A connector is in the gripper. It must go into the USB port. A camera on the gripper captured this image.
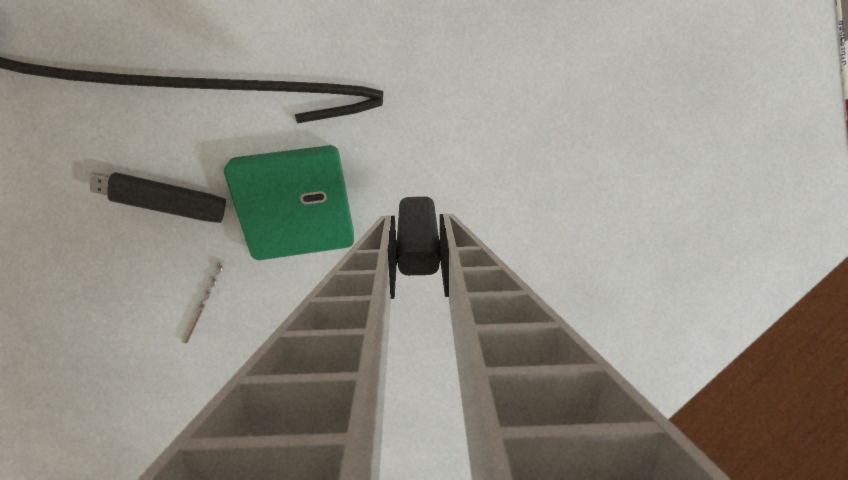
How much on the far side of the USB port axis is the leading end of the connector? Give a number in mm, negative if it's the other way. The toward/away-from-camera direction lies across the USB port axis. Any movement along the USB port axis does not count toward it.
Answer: -14
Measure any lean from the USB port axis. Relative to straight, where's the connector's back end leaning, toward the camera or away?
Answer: It's leaning toward the camera.
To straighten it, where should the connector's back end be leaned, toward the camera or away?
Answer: It should be leaned away from the camera.
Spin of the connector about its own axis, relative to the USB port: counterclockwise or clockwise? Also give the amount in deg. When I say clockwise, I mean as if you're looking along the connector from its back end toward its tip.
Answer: 4° clockwise
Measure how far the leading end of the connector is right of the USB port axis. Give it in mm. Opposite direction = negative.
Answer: 38
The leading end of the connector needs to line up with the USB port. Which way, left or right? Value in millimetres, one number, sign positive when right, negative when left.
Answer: -38
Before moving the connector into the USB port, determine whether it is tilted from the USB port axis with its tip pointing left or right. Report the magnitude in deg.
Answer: 6° right
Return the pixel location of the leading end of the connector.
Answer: (416, 199)
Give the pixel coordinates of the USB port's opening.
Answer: (313, 197)
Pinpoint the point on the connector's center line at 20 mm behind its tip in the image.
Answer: (417, 221)
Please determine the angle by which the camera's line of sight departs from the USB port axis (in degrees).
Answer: 24
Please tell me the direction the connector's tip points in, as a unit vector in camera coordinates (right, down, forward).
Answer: [-0.02, -0.41, 0.91]
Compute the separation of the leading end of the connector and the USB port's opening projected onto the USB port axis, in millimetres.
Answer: 35
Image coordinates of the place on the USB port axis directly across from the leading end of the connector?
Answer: (306, 238)
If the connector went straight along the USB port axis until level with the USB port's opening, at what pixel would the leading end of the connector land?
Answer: (406, 164)
